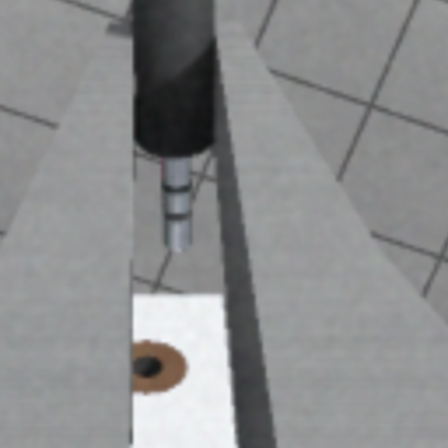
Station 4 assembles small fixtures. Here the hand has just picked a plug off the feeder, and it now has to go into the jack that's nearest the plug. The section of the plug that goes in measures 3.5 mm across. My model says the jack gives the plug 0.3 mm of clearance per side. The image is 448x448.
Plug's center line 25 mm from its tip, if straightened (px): [178, 46]
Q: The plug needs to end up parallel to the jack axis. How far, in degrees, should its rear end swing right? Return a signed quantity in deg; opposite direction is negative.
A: 1
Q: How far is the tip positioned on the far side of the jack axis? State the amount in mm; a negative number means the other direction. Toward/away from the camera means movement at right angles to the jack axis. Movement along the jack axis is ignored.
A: -2
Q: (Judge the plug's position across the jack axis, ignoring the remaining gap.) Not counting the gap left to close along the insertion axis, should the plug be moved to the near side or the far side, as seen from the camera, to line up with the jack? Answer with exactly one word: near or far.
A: far
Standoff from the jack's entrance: 18 mm
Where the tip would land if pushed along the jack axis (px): [177, 379]
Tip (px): [177, 245]
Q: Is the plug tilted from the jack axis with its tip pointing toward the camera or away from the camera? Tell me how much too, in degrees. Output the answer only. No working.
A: Away, 2°
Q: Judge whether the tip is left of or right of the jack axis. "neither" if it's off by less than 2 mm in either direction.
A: Right
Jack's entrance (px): [146, 366]
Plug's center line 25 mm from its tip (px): [173, 49]
